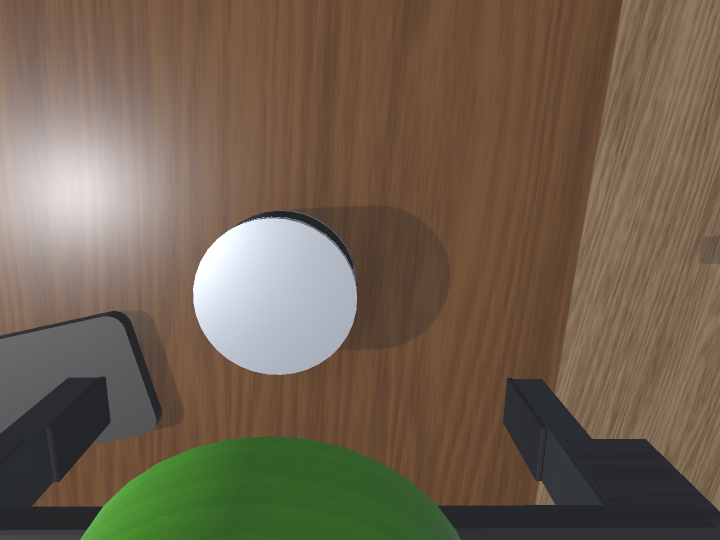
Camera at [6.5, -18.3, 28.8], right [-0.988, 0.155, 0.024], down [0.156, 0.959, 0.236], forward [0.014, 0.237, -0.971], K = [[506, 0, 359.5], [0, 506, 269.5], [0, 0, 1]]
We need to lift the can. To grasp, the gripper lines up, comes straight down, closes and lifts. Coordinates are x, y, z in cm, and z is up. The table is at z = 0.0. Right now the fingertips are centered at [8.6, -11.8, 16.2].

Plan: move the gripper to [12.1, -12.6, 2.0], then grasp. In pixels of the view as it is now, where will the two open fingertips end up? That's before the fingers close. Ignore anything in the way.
[162, 268] and [362, 270]

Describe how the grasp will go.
It's held firmly, and lifts cleanly.
